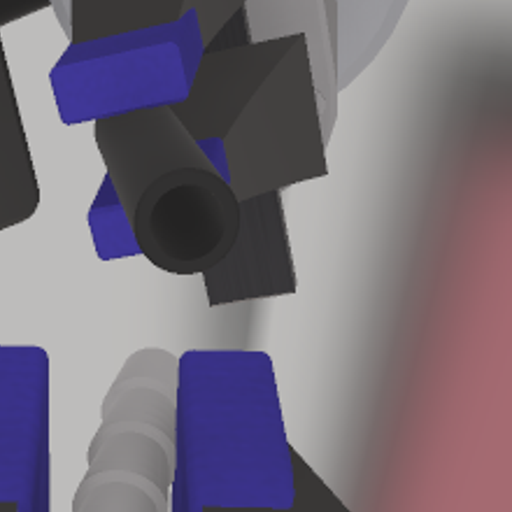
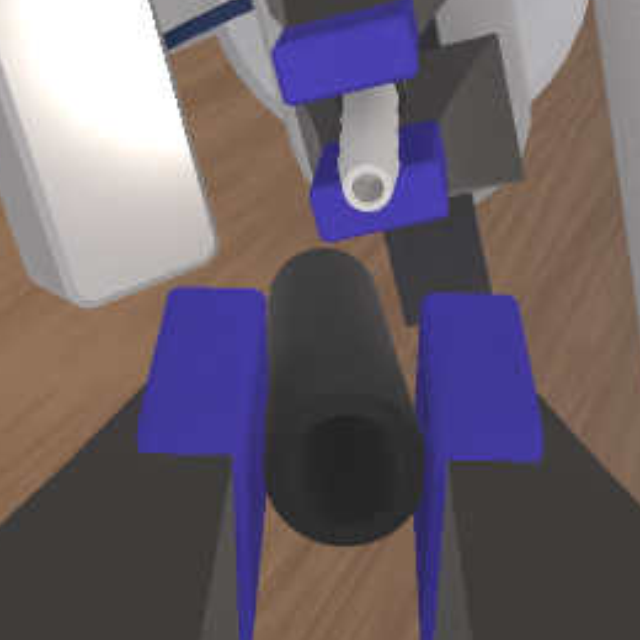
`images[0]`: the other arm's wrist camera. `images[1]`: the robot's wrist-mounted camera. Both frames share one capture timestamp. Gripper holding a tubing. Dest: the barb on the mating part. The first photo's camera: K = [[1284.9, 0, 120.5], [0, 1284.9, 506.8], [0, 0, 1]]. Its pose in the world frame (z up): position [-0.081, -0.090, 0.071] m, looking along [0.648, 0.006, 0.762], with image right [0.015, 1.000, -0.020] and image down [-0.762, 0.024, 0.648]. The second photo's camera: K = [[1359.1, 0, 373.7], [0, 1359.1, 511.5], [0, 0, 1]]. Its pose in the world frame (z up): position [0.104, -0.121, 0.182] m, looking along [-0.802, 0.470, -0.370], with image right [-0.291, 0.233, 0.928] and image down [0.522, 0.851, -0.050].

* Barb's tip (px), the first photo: x=153, y=376
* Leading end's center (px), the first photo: x=187, y=223
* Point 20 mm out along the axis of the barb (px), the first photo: x=181, y=264
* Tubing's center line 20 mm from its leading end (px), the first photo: x=157, y=170
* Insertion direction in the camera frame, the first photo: [-0.14, 0.56, -0.82]
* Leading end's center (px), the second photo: x=323, y=301
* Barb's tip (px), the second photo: x=367, y=188
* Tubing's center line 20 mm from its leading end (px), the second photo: x=332, y=367
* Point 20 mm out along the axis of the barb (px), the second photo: x=364, y=287
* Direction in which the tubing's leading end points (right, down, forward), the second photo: [-0.07, -0.37, 0.93]
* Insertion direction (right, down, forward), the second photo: [0.01, -0.60, 0.80]
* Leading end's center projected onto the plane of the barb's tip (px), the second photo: x=331, y=199
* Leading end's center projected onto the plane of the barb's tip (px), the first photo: x=159, y=332
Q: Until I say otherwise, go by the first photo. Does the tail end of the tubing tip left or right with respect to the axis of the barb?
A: Left
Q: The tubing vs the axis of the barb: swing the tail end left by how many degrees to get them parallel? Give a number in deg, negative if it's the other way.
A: -12
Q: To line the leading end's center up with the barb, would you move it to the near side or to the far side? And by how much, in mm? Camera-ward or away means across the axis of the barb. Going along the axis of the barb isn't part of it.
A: 3.6 mm to the far side
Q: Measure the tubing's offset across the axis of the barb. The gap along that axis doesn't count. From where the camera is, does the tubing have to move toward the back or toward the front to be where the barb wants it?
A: back
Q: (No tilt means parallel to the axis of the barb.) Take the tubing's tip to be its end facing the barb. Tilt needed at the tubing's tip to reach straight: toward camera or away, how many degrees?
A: Away, 10°
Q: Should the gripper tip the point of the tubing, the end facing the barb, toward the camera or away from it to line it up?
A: Away from it
